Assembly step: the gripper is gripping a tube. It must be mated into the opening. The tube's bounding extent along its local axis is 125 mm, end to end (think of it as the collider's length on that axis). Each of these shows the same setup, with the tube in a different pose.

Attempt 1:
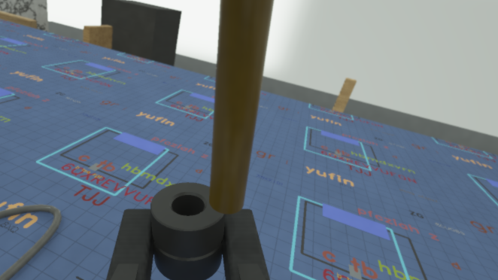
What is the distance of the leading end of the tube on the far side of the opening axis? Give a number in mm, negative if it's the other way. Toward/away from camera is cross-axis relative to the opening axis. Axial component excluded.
-8.8
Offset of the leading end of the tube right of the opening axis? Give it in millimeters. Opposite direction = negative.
11.1
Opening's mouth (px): (188, 203)
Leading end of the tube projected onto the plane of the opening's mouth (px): (224, 224)
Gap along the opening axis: 8.4 mm

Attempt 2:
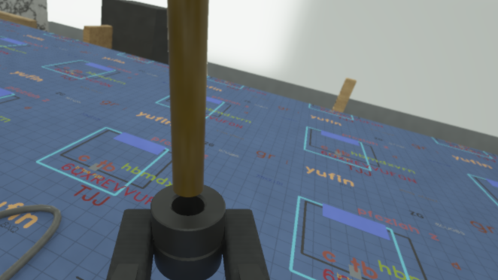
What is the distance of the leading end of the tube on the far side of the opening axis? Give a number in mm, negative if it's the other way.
0.0
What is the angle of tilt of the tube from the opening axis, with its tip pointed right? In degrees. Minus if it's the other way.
0
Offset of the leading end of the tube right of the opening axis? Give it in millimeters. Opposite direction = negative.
0.0
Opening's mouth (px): (188, 203)
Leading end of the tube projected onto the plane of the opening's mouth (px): (188, 203)
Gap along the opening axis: 6.0 mm
